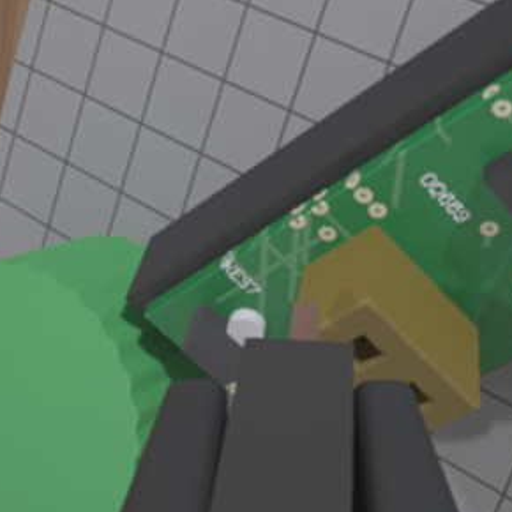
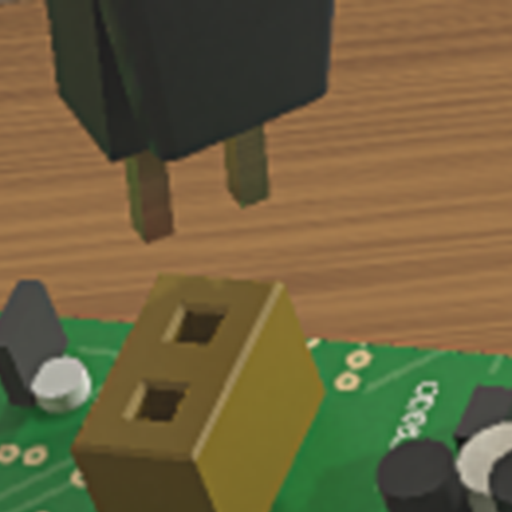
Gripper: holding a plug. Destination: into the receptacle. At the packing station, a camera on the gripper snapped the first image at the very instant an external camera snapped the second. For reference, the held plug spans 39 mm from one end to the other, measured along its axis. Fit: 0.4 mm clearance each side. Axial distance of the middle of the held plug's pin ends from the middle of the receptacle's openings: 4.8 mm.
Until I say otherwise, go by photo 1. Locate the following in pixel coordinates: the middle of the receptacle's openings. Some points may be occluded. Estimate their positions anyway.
(385, 377)

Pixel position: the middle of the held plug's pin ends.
(305, 349)

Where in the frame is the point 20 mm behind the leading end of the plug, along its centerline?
(291, 494)

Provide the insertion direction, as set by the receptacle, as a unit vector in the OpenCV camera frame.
[0.14, -0.52, 0.84]

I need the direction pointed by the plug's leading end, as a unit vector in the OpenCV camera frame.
[0.07, -0.35, 0.93]

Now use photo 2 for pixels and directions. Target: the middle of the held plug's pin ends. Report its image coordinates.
(201, 212)

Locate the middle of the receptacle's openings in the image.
(176, 361)

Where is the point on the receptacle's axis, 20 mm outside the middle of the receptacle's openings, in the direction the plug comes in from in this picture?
(96, 165)

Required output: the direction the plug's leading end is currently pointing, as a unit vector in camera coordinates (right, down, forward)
[0.01, 0.66, 0.75]

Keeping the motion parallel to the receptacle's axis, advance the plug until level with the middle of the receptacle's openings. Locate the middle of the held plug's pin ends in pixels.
(219, 258)

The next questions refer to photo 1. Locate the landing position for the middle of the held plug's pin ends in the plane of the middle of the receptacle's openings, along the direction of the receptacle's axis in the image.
(311, 315)

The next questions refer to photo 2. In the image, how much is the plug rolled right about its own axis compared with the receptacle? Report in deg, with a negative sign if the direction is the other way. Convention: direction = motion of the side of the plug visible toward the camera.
-41

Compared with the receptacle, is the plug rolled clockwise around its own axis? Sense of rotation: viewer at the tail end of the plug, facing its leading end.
yes

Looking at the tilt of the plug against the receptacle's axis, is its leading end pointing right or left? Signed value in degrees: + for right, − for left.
-12

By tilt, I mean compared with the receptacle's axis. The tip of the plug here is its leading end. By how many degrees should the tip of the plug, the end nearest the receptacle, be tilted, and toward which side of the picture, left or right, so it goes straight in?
12° to the right

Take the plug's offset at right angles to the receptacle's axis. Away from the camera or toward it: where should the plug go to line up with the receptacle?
Toward it

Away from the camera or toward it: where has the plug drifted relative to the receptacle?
Away from it

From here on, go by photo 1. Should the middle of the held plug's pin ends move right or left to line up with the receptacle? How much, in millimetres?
right, 8 mm

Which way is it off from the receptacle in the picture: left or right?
Left
